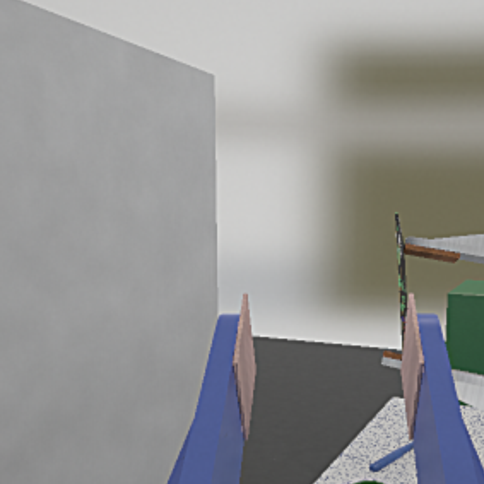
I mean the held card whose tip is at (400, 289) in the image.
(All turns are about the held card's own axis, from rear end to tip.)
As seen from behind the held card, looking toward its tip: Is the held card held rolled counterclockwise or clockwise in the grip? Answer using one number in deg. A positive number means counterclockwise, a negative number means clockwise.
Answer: -13.8
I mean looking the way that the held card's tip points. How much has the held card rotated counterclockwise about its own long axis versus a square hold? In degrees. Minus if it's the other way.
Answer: -13.8
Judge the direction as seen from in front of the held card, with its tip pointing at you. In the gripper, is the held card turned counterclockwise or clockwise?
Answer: Counterclockwise
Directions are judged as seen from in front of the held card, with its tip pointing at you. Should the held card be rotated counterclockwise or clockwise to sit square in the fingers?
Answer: Clockwise
